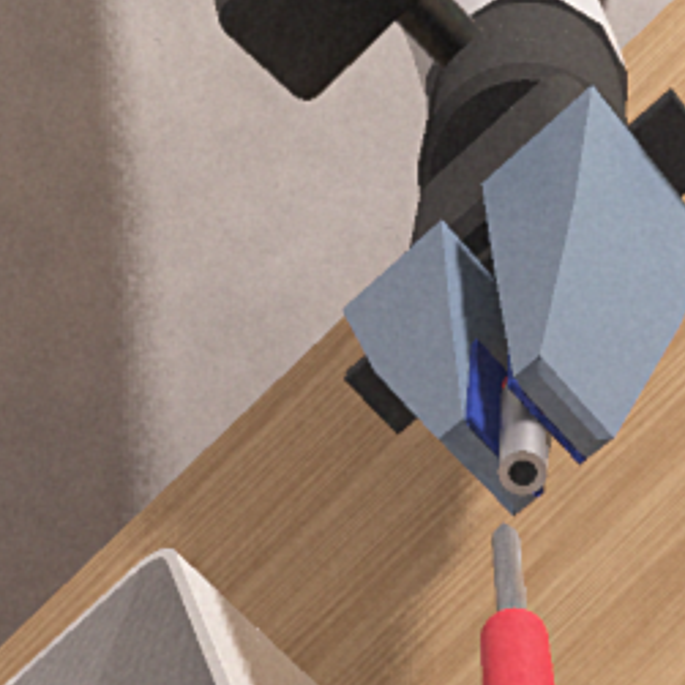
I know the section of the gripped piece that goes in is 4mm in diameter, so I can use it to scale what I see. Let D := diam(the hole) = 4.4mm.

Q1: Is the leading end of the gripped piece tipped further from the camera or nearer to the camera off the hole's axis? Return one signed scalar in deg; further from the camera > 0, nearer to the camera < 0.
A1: +8
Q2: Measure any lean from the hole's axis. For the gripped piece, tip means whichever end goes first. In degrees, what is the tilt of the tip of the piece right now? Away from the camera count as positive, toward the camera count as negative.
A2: +8°
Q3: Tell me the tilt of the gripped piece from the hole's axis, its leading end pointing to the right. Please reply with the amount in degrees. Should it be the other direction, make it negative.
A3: -2
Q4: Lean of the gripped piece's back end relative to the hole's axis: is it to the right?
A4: yes
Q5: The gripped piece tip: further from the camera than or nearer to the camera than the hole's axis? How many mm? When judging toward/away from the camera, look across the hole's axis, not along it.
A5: 2.8 mm further
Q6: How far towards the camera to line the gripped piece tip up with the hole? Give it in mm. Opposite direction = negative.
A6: +2.8
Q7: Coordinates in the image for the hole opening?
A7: (522, 472)
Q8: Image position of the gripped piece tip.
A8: (504, 524)
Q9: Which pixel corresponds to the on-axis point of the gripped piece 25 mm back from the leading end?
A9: (509, 590)
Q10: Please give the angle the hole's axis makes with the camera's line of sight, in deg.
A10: 26
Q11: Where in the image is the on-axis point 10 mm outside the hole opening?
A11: (522, 503)
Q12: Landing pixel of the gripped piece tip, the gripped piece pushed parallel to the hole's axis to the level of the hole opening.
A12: (505, 489)
